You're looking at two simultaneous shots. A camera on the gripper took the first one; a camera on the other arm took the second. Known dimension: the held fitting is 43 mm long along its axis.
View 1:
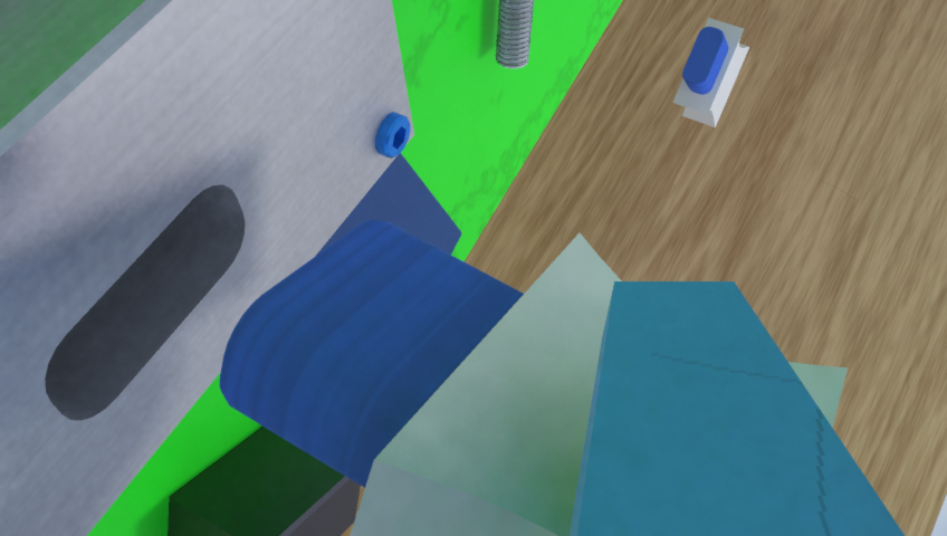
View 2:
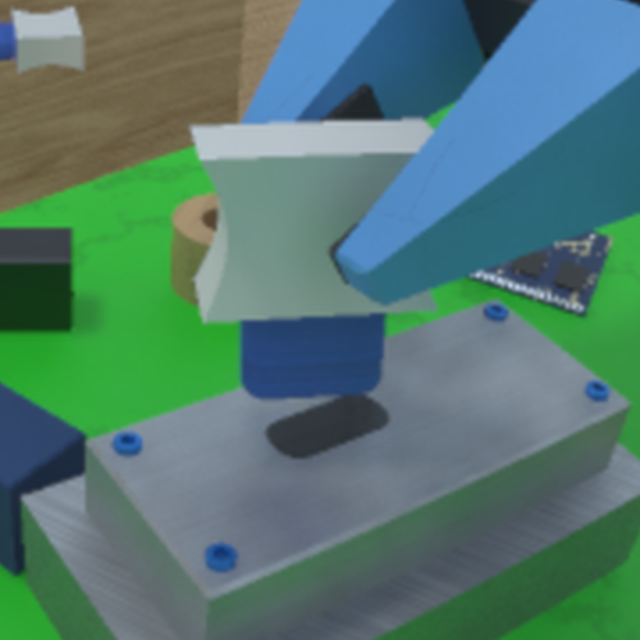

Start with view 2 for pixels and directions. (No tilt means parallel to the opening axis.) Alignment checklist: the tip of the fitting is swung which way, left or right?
right
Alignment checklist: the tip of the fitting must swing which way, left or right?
left
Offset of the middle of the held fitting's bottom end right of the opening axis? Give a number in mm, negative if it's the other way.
-4.4
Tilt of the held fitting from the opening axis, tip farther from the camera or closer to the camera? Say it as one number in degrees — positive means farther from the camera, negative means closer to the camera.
-5.7
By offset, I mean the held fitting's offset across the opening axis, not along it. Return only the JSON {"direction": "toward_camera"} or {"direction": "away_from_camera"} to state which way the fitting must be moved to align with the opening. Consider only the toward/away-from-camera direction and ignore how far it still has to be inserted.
{"direction": "away_from_camera"}
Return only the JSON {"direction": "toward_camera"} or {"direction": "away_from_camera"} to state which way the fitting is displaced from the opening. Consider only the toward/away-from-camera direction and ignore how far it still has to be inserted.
{"direction": "toward_camera"}
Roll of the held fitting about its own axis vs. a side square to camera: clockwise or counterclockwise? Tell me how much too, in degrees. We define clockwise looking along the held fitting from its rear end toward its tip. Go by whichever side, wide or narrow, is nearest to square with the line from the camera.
Counterclockwise, 11.5°
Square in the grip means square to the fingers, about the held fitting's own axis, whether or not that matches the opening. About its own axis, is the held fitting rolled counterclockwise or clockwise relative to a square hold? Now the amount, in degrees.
Clockwise, 26.5°
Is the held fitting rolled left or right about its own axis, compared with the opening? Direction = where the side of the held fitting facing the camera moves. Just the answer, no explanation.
Left
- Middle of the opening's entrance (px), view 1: (154,299)
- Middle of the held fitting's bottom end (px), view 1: (305,302)
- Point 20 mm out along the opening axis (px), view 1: (338,396)
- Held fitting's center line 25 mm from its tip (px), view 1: (559,445)
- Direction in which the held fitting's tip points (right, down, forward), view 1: [-0.86, -0.46, 0.23]
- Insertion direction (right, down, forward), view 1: [-0.86, -0.38, 0.34]
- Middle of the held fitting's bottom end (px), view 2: (310,381)
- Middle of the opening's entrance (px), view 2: (328,424)
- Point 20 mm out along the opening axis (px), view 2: (344,334)
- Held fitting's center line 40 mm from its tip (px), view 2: (317,157)
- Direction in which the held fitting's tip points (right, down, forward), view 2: [0.05, 0.85, 0.52]
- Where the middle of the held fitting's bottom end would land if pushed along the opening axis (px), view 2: (301,435)
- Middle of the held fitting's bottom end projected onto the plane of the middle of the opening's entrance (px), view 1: (197,249)
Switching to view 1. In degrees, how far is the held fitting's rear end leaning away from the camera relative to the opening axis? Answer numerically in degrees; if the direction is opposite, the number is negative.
7.3
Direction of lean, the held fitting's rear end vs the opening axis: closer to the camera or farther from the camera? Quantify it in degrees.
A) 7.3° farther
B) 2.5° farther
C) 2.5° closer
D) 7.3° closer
A
